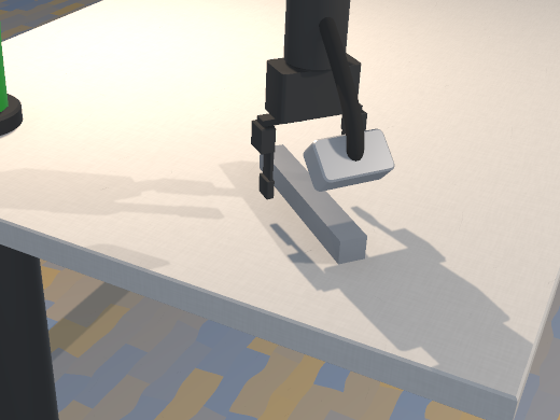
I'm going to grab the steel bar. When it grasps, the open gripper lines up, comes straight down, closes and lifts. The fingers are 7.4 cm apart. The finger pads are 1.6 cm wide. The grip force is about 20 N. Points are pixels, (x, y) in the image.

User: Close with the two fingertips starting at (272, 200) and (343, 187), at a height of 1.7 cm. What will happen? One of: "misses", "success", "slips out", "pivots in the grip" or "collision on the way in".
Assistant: success
